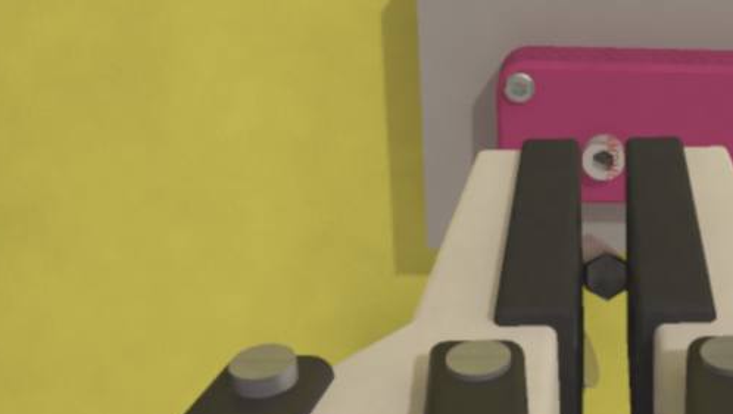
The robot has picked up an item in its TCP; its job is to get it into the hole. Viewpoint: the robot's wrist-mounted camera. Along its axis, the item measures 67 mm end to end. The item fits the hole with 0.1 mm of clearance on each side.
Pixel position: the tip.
(589, 249)
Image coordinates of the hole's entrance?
(603, 160)
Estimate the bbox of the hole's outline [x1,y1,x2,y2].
[592, 150, 614, 171]
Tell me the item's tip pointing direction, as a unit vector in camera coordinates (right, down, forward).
[-0.05, 0.03, 1.00]
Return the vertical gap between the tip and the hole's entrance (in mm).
68.4
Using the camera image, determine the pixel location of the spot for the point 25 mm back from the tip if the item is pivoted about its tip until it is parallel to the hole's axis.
(588, 328)
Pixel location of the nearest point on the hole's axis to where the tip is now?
(606, 315)
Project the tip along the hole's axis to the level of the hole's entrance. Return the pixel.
(590, 108)
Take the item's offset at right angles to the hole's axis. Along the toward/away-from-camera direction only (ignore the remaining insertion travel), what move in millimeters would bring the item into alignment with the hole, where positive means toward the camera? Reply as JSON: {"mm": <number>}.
{"mm": -12.7}
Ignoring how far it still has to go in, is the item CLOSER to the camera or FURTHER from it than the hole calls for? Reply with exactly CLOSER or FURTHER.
CLOSER
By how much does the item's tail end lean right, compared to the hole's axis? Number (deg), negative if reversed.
2.0
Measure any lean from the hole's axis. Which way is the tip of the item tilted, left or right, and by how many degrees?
Left, 2.0 degrees
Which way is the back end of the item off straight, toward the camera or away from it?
Toward the camera, by 24.8°.
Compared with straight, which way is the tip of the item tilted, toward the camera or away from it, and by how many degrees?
Away from the camera, 24.8°
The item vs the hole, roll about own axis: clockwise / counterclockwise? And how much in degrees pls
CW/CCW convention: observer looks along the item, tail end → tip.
2.3° counterclockwise
